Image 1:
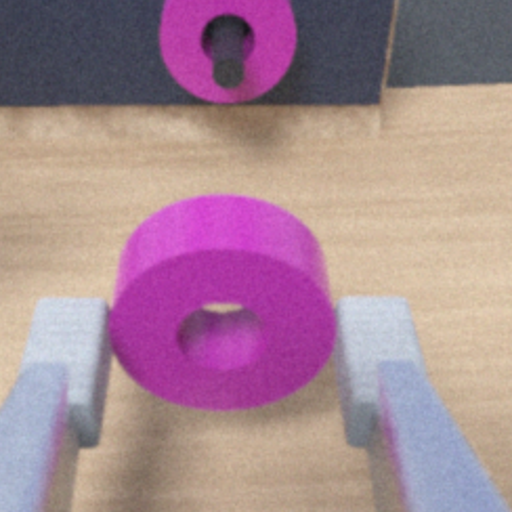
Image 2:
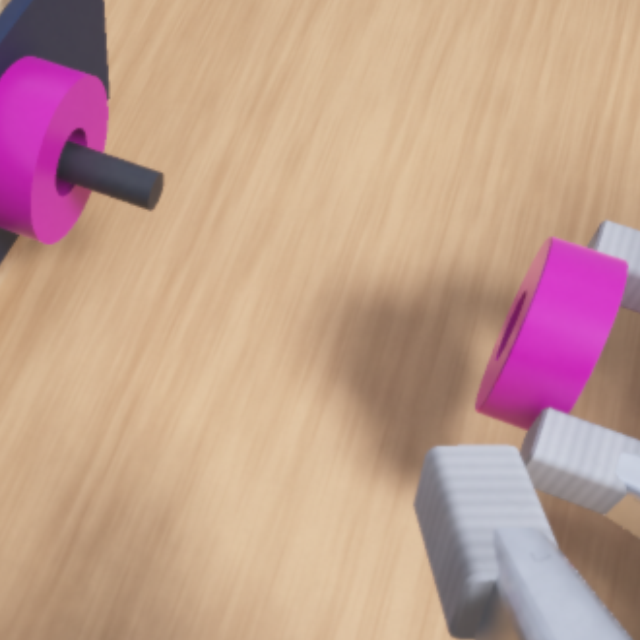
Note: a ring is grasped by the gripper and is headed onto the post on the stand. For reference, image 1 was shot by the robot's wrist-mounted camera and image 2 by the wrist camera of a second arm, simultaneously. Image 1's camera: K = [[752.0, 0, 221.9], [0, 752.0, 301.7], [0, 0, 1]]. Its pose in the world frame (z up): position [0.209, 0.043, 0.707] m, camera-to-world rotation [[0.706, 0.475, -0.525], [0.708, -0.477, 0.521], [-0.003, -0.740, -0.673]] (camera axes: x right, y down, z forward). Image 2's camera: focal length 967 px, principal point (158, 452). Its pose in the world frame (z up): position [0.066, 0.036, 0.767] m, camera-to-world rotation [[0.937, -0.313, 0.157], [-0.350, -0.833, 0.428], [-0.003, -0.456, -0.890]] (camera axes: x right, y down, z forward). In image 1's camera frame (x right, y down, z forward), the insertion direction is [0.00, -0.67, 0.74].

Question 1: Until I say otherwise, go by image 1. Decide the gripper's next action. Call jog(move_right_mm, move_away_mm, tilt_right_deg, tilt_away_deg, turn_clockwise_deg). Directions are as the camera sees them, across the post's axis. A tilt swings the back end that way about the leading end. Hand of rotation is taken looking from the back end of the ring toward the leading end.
jog(1.3, -0.9, 0, 0, 0)
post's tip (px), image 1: (228, 74)
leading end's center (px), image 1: (222, 280)
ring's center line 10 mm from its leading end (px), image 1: (222, 328)
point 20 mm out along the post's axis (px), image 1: (229, 122)
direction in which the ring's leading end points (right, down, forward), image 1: [0.00, -0.67, 0.74]
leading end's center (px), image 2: (511, 325)
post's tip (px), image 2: (156, 191)
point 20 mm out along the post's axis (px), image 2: (263, 228)
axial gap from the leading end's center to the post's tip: 0.064 m
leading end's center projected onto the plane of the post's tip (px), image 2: (153, 201)
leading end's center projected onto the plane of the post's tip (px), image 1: (222, 78)
